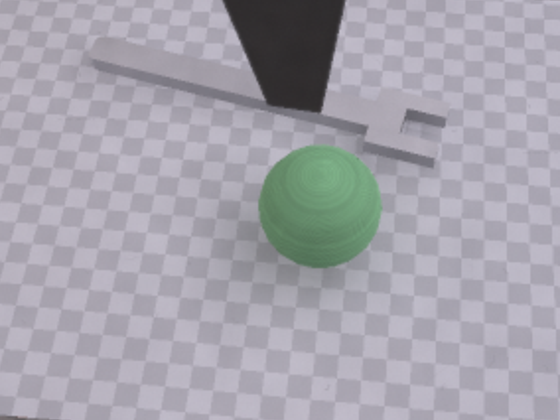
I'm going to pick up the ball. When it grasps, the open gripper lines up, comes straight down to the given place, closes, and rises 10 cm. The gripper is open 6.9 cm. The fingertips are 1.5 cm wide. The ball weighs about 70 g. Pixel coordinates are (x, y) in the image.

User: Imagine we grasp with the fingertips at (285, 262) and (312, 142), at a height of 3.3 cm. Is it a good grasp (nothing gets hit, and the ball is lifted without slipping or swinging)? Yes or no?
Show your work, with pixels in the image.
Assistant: Way in: clear.
The fingers overlap it by 2.8 cm from their tips.
Width at the pads: 5.9 cm
Once gripped, the pads press on it about 15° from head-on.
Weight: about 70 g
Center of mass: (320, 206), 1.1 cm horizontally from the middle of where it's gripped
The pads can hold that.
Answer: Yes
